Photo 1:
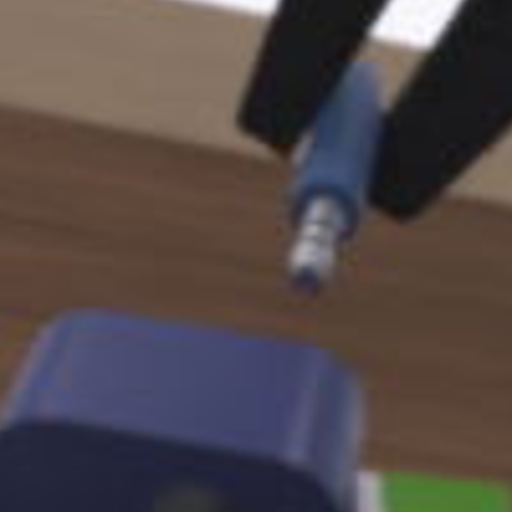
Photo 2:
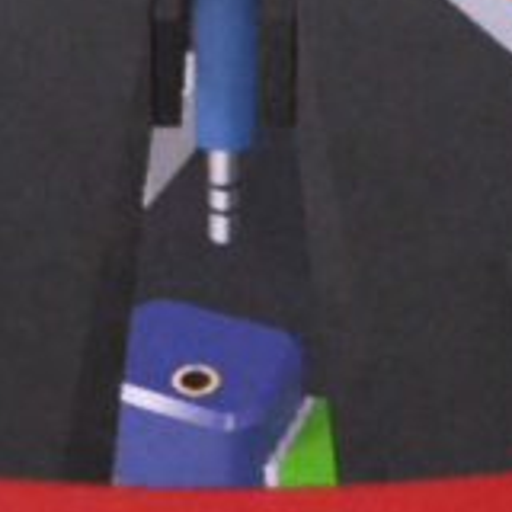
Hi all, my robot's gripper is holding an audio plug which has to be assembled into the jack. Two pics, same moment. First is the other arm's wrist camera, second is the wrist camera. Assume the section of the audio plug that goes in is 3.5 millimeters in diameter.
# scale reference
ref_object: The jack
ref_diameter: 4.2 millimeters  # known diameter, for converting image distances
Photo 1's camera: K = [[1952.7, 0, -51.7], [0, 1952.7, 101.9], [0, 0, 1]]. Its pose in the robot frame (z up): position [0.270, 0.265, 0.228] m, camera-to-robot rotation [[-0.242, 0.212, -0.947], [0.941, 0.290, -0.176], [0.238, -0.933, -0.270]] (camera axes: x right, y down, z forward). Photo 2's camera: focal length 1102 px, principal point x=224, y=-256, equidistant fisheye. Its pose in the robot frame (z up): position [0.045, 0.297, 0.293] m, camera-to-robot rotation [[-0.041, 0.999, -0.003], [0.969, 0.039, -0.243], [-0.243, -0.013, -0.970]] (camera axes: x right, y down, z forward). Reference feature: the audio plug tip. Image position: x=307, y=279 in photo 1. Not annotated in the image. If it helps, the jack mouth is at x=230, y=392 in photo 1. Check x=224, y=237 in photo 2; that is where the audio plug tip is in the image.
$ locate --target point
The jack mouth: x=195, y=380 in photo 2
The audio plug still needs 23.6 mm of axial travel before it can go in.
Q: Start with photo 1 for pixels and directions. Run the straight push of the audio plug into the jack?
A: Not yet. Shift the audio plug 4 mm left and 1 mm to the near side. Then slide it straight in.
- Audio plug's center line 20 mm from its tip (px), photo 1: x=331, y=187
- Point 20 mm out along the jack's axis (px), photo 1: x=265, y=277
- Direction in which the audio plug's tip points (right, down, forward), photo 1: [-0.28, 0.37, -0.89]
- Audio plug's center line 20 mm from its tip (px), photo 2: x=224, y=91
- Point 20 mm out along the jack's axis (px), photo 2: x=193, y=260
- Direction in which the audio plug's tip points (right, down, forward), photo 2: [0.00, 0.99, 0.16]
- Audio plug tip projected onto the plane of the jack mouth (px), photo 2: x=224, y=380
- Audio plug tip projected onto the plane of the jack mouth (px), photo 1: x=272, y=415
